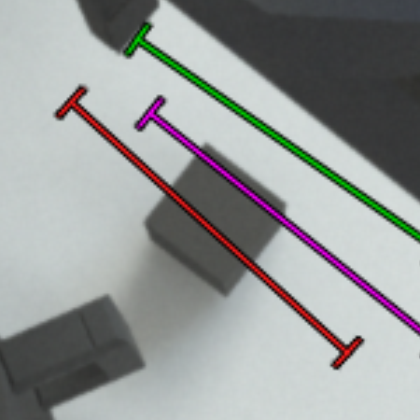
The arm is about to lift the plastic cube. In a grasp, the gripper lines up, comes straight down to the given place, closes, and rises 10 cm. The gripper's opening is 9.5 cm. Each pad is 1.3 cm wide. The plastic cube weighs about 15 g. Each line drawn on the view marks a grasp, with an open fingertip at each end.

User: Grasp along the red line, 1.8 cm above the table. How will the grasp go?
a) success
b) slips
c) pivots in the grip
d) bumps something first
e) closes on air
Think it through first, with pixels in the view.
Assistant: Open fingertips: (71, 102) and (347, 352)
Way in: clear.
The fingers overlap it by 0.7 cm from their tips.
Width at the pads: 2.6 cm
Once gripped, the pads press on it about 5° from head-on.
Weight: about 15 g
Center of mass: (216, 221), 0.3 cm horizontally from the middle of where it's gripped
The pads can hold that.
Answer: a
